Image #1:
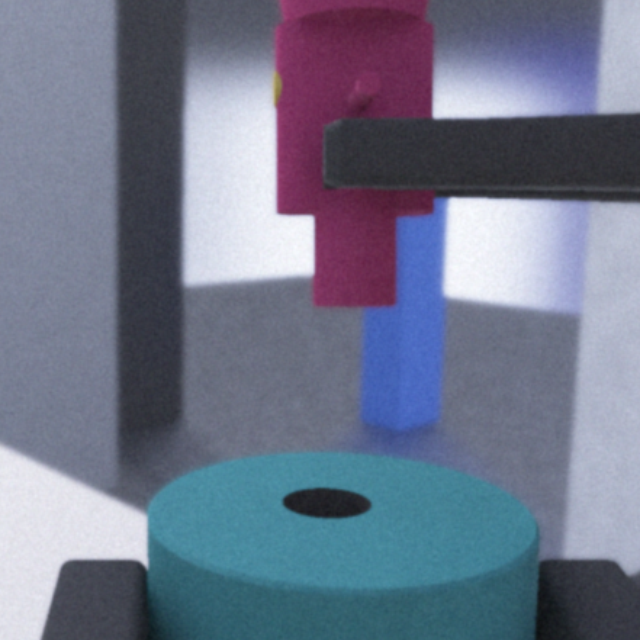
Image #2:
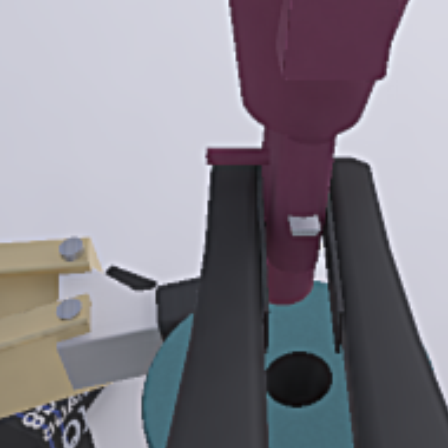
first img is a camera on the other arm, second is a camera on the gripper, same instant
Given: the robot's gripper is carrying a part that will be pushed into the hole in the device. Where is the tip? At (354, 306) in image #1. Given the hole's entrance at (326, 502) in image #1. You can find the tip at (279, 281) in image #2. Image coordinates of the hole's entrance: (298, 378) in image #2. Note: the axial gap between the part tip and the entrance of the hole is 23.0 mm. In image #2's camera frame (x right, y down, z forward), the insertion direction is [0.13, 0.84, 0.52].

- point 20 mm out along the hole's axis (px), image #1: (330, 332)
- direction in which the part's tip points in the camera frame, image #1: [0.00, 1.00, -0.02]
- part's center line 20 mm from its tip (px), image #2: (293, 168)
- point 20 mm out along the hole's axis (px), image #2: (285, 282)
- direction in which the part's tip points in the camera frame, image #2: [-0.06, 0.86, 0.51]
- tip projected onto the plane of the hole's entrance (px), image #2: (294, 393)
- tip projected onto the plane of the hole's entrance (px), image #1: (349, 505)
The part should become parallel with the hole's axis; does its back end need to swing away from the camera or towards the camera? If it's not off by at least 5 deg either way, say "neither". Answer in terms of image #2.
neither
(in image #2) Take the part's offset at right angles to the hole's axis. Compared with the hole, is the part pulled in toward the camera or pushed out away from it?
Pulled in
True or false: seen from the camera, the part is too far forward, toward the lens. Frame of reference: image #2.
True
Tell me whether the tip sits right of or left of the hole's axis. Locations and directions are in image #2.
left
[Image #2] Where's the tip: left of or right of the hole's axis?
left
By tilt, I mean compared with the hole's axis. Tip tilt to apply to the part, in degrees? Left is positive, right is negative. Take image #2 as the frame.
-11°
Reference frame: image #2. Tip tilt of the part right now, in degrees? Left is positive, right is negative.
+11°
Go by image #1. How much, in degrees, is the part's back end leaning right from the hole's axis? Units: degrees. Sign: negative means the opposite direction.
-1
